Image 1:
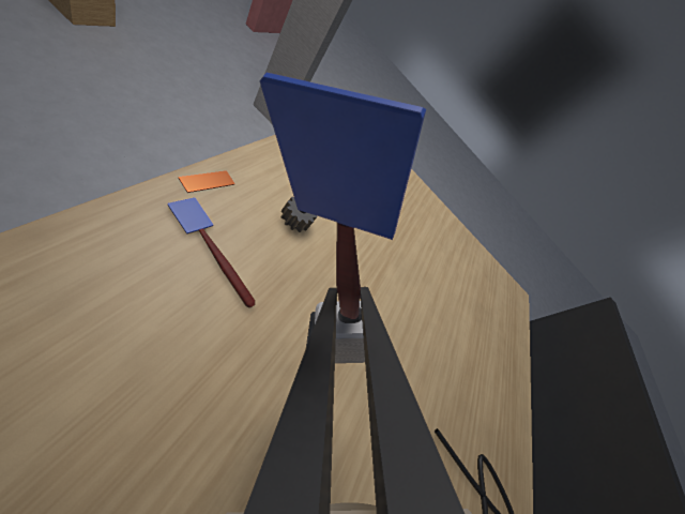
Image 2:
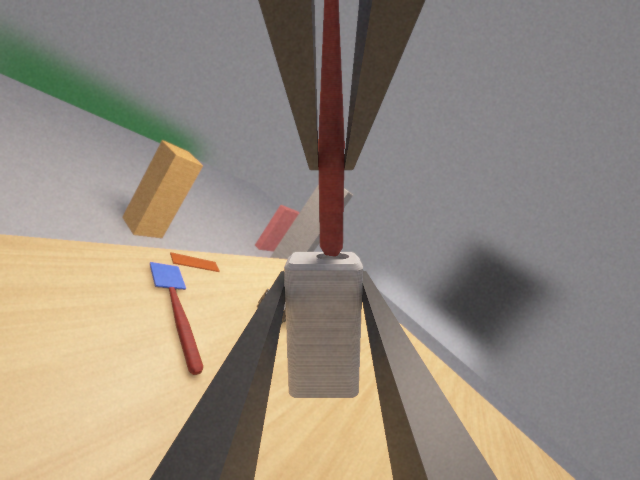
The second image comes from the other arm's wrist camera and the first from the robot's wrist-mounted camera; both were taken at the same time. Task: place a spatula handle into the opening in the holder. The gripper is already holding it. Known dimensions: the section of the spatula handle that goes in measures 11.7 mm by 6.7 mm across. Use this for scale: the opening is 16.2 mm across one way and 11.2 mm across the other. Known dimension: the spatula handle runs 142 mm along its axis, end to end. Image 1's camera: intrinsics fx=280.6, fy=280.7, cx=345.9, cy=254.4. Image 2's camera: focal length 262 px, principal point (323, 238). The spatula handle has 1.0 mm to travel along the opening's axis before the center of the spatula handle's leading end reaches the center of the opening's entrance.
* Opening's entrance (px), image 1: (350, 314)
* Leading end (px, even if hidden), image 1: (349, 314)
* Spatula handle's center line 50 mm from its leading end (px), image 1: (348, 285)
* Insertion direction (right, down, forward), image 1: [0.02, 0.55, 0.84]
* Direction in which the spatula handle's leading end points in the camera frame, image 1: [0.02, 0.45, 0.89]
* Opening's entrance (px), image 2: (332, 256)
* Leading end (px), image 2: (331, 254)
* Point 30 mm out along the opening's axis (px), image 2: (333, 194)
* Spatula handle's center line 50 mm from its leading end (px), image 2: (331, 145)
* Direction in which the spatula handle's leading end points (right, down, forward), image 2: [0.01, 0.95, 0.32]
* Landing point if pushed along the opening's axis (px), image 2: (331, 256)
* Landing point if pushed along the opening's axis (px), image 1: (349, 314)
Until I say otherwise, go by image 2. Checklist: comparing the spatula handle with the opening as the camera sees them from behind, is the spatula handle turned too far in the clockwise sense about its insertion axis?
Yes
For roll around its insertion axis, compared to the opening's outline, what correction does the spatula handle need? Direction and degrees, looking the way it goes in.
Counterclockwise 22.5°
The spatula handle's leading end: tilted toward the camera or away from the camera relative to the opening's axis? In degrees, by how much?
Away, 6.1°
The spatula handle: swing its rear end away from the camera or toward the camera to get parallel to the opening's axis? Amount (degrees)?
Away, 6.1°
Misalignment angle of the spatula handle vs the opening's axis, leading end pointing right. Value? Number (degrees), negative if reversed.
0.3
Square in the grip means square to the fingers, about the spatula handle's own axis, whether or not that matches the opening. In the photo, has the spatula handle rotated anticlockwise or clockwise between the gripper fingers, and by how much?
It has rotated 22.5° clockwise between the fingers.
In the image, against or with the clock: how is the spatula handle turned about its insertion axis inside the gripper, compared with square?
with the clock
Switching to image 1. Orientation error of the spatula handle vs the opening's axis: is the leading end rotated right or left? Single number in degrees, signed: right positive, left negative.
0.5
